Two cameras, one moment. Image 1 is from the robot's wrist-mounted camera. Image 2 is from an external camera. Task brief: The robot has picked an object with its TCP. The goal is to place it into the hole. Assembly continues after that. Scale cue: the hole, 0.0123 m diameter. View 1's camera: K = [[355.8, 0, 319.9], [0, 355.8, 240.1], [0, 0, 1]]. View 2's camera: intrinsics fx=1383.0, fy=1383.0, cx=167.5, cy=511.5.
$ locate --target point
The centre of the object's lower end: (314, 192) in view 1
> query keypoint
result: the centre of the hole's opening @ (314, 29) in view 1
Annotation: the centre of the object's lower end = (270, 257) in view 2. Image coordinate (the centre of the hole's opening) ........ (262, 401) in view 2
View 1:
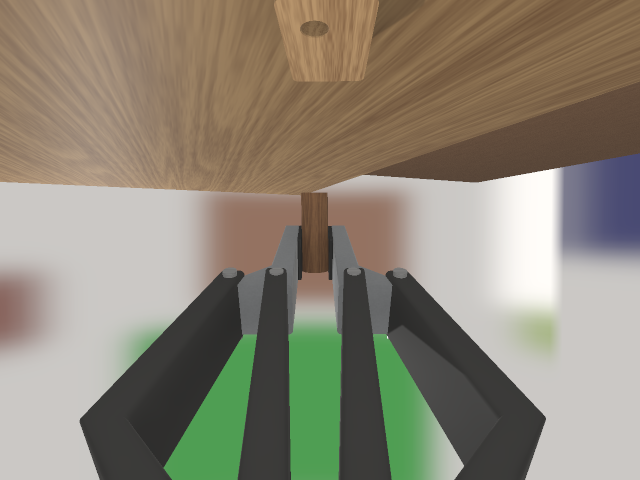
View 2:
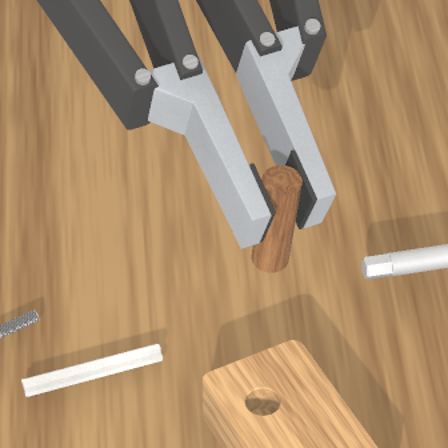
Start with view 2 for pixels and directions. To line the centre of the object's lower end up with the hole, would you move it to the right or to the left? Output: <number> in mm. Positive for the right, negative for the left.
0.0

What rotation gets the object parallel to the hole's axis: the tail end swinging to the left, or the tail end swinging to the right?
left

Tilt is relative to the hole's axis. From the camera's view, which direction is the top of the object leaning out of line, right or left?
Right

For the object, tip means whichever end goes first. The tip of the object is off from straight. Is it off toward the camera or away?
away

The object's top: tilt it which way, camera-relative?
Away from the camera.
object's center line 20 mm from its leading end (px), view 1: (315, 237)
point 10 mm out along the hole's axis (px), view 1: (314, 52)
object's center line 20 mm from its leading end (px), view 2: (276, 214)
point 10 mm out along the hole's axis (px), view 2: (263, 383)
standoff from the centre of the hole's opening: 71.2 mm
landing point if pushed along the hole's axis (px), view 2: (262, 401)
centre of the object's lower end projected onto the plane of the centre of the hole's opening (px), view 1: (314, 29)
